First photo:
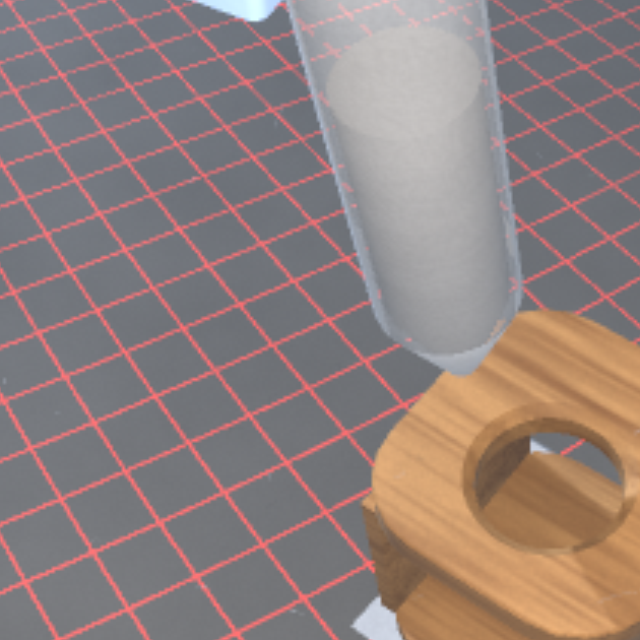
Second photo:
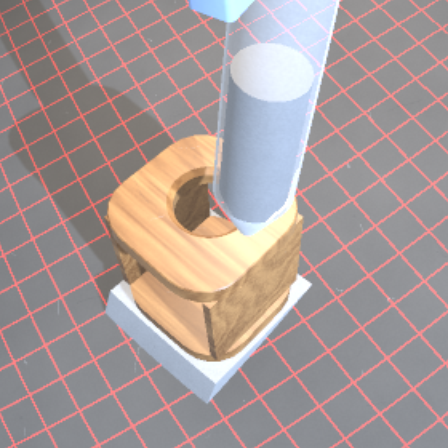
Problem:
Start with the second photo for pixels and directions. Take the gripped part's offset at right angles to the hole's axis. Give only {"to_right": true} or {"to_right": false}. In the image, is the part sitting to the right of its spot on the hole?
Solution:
{"to_right": true}

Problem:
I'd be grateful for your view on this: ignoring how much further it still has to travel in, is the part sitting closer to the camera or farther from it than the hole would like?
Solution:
closer

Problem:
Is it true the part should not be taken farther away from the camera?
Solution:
No

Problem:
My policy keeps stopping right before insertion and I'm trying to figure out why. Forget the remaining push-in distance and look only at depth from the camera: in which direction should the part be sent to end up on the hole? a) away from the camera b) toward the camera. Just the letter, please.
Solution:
a

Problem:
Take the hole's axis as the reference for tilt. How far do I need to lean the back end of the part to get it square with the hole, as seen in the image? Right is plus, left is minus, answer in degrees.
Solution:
-4.9°

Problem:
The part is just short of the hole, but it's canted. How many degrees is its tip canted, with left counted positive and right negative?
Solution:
+4.9°

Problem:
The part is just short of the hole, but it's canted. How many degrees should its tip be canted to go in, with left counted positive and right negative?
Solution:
-4.9°
